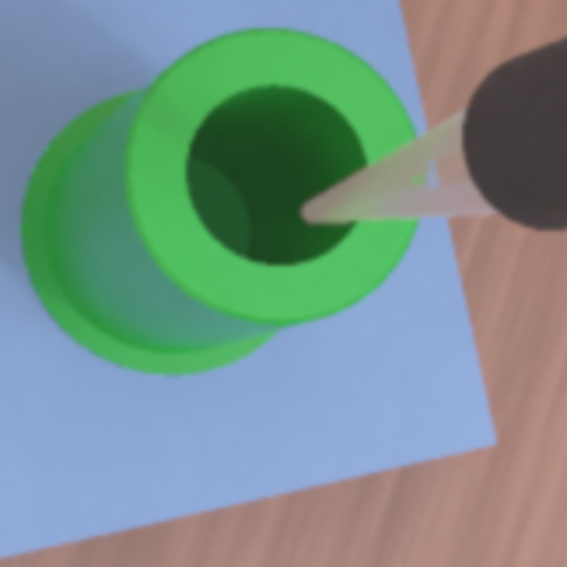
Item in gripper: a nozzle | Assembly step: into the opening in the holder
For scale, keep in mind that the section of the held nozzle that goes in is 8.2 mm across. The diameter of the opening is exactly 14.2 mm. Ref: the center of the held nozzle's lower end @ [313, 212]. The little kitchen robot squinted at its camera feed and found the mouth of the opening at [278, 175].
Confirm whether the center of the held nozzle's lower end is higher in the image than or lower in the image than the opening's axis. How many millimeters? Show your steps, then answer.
Tip at [313, 212], opening at [278, 175]
Gap along the axis ≈ 6.6 mm
Pushed straight in, it lands at [295, 219]
Its miss has a component of 43.7 px toward the bottom of the picture
Scale that way ≈ 12.83 px/mm
Offset = 43.7 / 12.83 = 3.4 mm
Answer: Lower, 3.4 mm

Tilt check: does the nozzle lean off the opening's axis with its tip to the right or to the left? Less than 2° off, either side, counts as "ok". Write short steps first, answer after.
Tip at [313, 212]
50 mm back along its center line: [538, 144]
If it were straight, that would be at [484, 137]
The difference has a component of 54.4 px to the right
At about 16.28 px/mm, that's 54.4 / 16.28 = 3.3 mm
Its rear end leans asin(3.3 / 50) = 4° that way, so its tip points to the left
Answer: Left

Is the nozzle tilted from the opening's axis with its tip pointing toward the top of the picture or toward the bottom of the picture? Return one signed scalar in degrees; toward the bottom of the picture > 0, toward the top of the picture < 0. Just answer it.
0

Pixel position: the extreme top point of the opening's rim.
[279, 84]

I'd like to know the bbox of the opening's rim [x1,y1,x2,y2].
[186, 84, 368, 266]

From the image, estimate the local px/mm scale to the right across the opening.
13.0

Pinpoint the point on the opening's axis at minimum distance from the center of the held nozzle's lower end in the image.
[295, 166]
